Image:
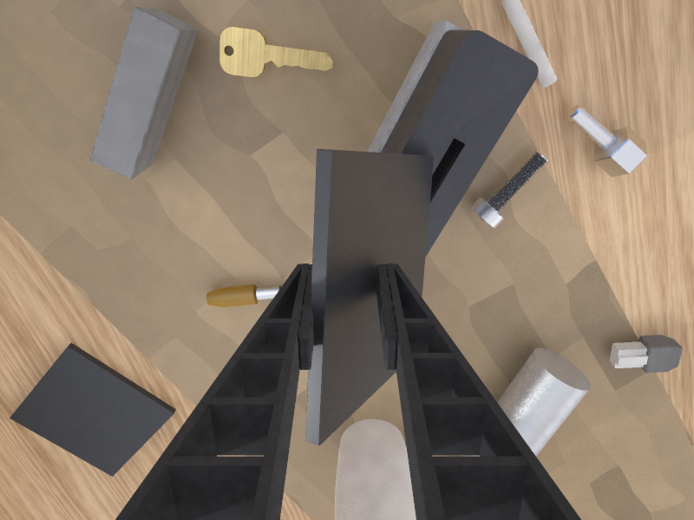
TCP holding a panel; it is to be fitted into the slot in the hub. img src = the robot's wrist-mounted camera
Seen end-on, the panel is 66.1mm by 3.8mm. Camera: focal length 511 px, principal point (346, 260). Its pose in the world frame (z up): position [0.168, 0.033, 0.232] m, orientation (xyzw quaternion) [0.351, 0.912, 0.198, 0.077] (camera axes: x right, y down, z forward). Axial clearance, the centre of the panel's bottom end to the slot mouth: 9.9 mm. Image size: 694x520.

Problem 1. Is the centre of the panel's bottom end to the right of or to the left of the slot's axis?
Right
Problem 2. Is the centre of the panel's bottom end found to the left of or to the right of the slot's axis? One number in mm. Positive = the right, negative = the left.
1
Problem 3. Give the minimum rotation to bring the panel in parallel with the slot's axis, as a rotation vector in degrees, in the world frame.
[-28, -11, 0]
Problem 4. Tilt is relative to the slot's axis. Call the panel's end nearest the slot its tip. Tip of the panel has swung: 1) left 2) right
2
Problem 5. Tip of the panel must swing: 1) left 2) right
1
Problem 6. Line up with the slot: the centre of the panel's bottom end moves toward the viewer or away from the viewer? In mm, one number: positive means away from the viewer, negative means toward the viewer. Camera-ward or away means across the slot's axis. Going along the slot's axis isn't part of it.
-7
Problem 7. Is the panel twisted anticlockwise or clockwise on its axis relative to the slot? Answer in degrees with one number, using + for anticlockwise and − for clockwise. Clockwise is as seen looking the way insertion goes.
27
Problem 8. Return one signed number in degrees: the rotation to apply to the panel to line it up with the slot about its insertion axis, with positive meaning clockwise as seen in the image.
27
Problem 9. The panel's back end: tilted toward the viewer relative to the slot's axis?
Yes
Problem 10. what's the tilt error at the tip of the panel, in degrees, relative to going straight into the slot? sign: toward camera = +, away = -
-22°
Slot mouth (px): (408, 227)
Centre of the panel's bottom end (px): (420, 256)
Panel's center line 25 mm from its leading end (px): (392, 270)
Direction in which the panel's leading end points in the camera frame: [0.45, -0.16, 0.88]
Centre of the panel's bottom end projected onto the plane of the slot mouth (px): (416, 245)
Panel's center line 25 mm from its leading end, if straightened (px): (431, 292)
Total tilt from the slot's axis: 30°
